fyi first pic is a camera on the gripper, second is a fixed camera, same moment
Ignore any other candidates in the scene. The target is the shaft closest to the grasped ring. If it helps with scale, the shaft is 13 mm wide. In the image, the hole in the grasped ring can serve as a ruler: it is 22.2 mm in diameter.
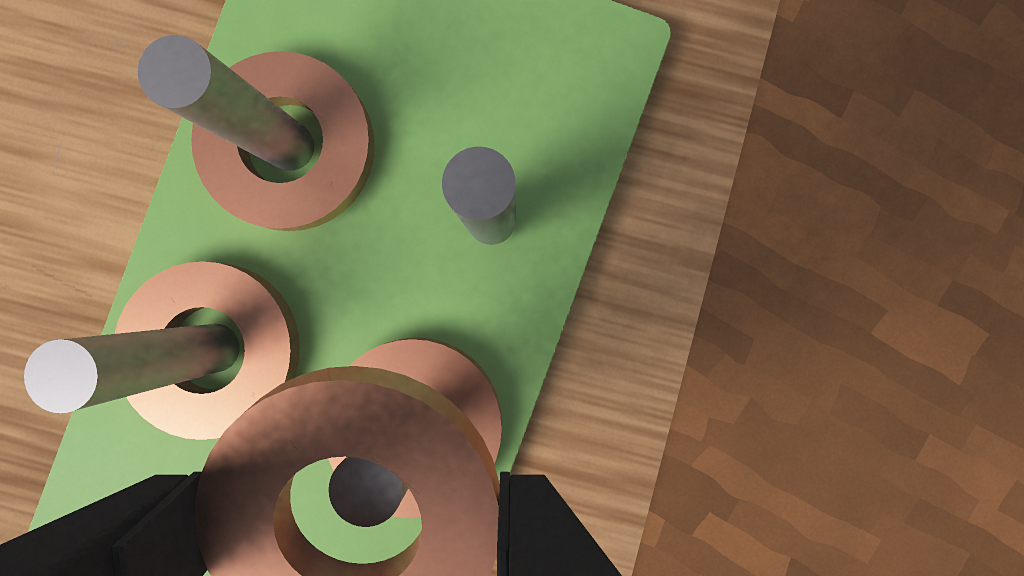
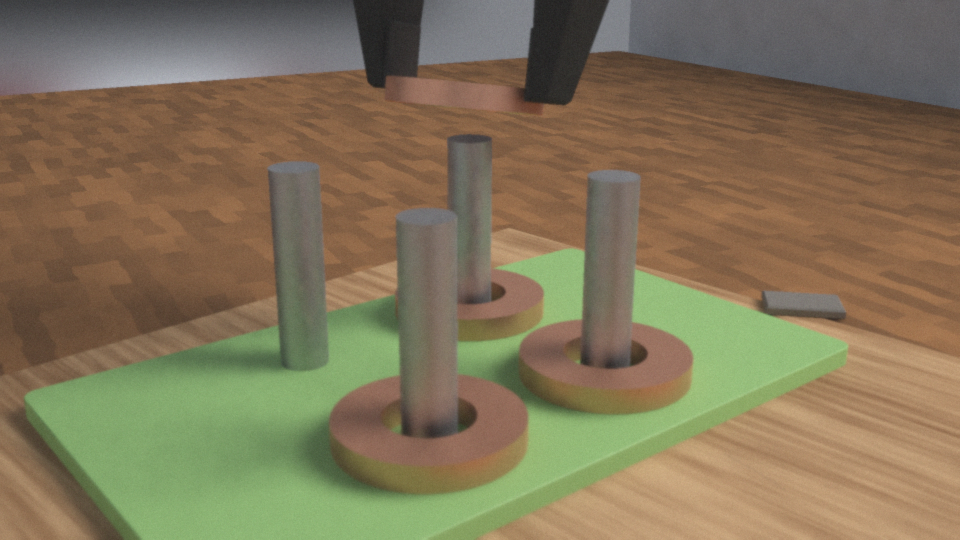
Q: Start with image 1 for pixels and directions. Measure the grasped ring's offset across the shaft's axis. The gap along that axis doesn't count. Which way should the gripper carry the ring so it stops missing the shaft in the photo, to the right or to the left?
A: It should carry it to the left.
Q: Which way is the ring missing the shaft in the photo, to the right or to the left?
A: It's missing it to the right.
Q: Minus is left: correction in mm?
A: -1.3 mm
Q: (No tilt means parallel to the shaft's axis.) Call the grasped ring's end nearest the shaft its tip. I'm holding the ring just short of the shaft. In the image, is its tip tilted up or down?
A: Up
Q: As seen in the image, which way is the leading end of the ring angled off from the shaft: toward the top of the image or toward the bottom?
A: top
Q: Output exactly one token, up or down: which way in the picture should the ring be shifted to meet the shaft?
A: down
